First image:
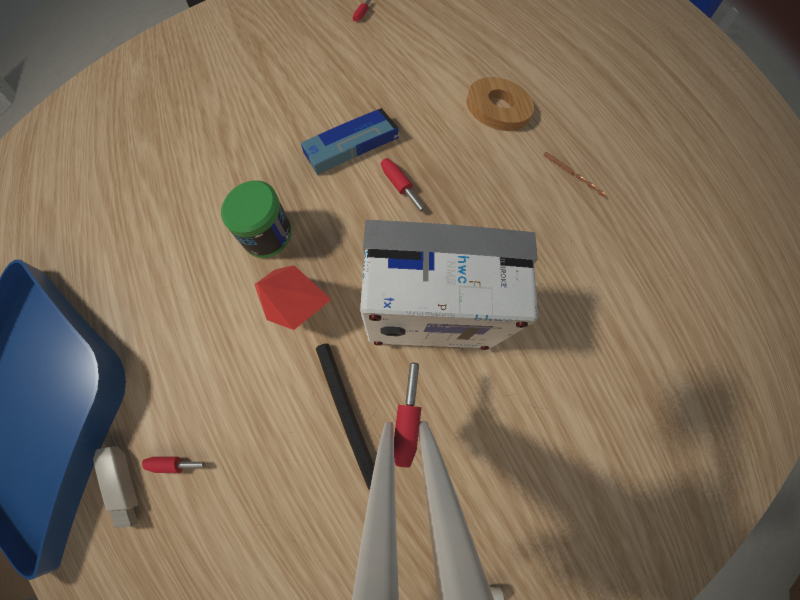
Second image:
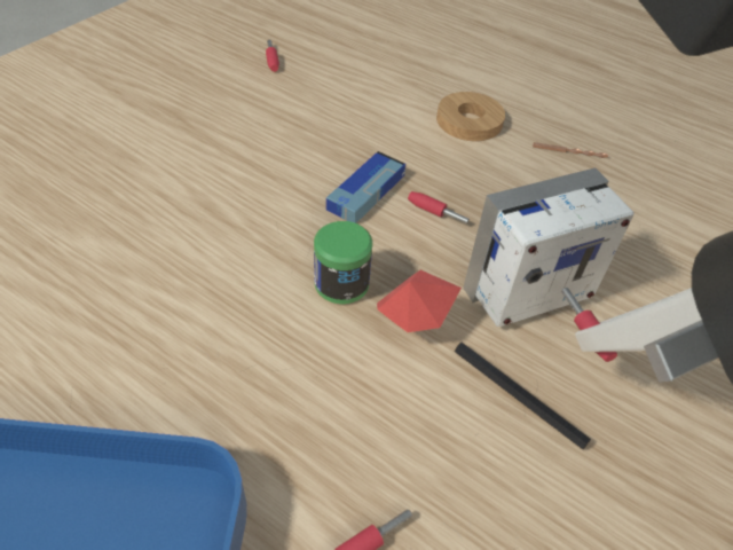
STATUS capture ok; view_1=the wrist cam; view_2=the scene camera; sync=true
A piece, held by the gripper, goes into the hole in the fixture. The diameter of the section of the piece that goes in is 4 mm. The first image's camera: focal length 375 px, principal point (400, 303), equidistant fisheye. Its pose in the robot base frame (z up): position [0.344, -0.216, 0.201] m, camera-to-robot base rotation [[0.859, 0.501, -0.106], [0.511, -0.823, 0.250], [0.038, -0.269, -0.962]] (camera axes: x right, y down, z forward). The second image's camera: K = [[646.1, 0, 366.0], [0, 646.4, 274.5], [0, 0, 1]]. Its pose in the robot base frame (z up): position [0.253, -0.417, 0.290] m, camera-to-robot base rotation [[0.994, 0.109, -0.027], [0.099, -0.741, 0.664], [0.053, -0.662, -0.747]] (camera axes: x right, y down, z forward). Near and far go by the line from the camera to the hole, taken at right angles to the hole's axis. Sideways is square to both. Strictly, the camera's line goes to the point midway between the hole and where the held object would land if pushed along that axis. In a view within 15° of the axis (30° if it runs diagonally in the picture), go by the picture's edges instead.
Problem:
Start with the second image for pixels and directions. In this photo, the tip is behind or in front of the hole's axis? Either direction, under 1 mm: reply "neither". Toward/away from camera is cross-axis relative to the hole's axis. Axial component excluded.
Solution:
behind
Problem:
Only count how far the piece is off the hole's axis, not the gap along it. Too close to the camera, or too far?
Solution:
Too far.
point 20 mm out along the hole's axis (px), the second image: (557, 306)
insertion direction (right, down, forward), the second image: [-0.38, -0.70, 0.60]
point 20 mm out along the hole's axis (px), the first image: (390, 381)
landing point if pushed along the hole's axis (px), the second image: (551, 273)
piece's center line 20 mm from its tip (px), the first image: (409, 410)
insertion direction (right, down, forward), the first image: [0.04, -0.96, 0.27]
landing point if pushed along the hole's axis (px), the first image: (415, 335)
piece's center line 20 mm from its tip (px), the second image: (585, 319)
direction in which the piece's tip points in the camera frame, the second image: [-0.32, -0.72, 0.62]
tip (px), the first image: (414, 363)
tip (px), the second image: (564, 289)
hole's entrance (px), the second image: (535, 277)
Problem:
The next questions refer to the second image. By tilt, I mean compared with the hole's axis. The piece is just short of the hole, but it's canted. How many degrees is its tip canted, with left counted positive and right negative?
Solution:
-3.3°
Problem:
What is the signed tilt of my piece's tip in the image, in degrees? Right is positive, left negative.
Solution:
3.3°
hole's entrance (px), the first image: (392, 334)
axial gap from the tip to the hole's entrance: 12 mm
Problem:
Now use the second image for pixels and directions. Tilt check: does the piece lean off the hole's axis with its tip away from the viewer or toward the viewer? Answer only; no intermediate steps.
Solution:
away
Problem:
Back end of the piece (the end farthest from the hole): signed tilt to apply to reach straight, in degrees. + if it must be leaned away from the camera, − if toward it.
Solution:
2.5°
